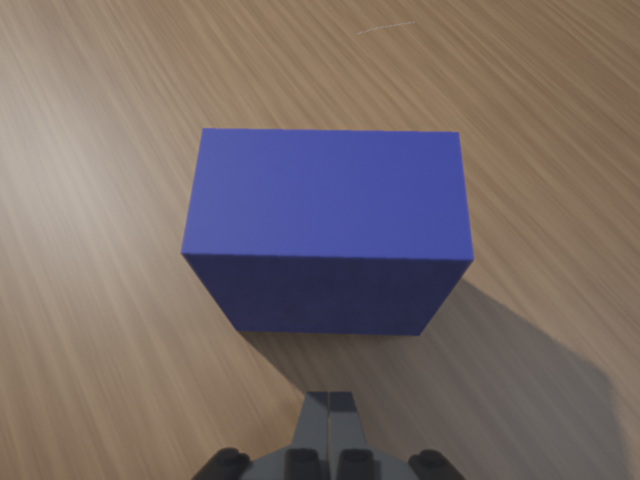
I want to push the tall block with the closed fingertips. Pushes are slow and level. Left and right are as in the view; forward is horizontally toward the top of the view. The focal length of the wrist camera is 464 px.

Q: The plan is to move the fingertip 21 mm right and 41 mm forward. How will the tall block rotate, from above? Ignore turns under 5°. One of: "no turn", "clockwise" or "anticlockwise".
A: anticlockwise
